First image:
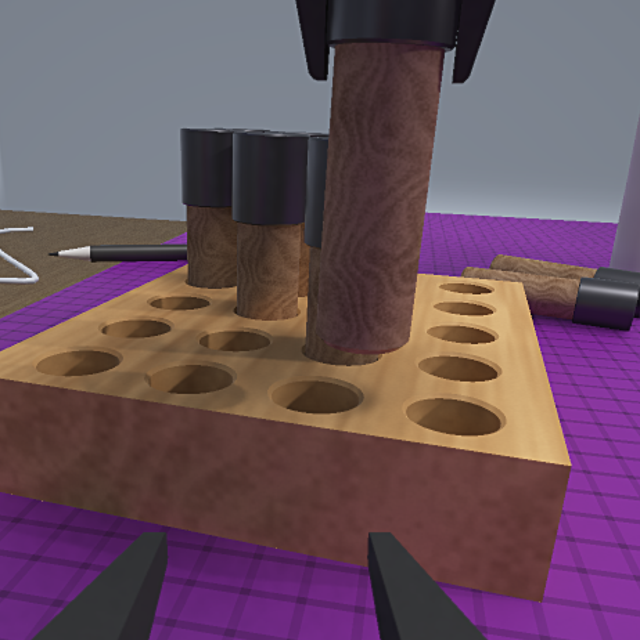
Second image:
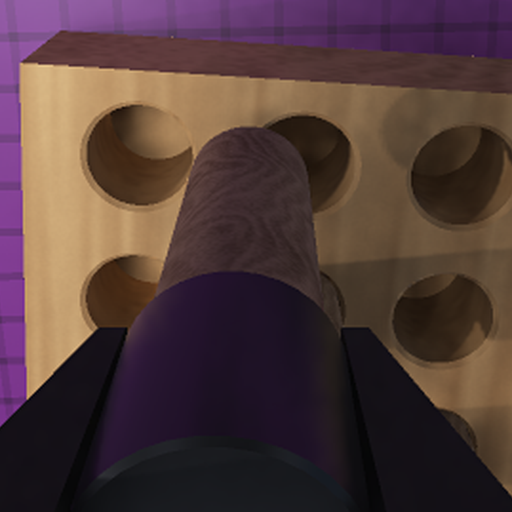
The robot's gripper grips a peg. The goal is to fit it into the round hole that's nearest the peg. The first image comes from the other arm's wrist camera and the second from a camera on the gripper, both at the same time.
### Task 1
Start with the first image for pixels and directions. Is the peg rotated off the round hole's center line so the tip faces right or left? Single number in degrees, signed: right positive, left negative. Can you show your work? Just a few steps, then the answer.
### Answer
Tip at [361, 340]
50 mm back along its center line: [387, 68]
If it were straight, that would be at [383, 68]
The difference has a component of 4.2 px right
At about 5.82 px/mm, that's 4.2 / 5.82 = 0.7 mm
Its tail end leans asin(0.7 / 50) = 1° that way, so its tip points left
=> -1
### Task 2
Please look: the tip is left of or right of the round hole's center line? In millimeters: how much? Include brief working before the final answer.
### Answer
Tip at [361, 340], round hole at [315, 393]
Gap along the axis ≈ 14.1 mm
Pushed straight in, it lands at [356, 404]
Its miss has a component of 41.7 px right
Scale that way ≈ 4.72 px/mm
Offset = 41.7 / 4.72 = 8.8 mm
=> 8.8 mm right
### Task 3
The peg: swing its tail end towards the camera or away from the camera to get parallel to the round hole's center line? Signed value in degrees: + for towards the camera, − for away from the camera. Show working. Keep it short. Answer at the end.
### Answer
If it were straight, the peg would be seen about 72° from end-on
It's seen about 71° from end-on
Its tail end leans 72 - 71 = 1° towards the camera, so its tip points away from the camera
=> -1
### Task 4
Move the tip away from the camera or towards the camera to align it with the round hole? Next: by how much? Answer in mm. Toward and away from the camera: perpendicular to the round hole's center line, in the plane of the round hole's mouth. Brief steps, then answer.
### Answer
The first image: tip at [361, 340], round hole at [315, 393]
The second image: tip at [249, 179], round hole at [302, 167]
Let g be the gap along the axis, d the offset away from the first image's camera, and s the offset to the right in the first image
s ≈ 8.8 mm
In the first image it looks 11.2 mm out along the axis: 0.92 g + 0.39 d - 0.01 s = 11.2
In the second image it looks 0.7 mm out along the axis: 0.35 g + 0.93 d - 0.04 s = 0.7
Solving: g = 14.0 mm, d = -4.1 mm
=> 4.1 mm away
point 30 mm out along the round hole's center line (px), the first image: [323, 255]
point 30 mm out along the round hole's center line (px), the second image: [313, 242]
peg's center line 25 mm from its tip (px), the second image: [243, 246]
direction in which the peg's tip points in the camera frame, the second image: [0.02, -0.27, 0.96]
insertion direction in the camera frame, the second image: [0.01, -0.29, 0.96]
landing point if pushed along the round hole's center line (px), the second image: [250, 150]
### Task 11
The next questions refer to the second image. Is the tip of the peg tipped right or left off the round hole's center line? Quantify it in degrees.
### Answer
1 deg right
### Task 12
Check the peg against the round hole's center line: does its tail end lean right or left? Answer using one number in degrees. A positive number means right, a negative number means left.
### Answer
-1
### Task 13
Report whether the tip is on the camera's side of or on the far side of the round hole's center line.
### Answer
camera's side
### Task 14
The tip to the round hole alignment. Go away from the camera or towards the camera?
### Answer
away
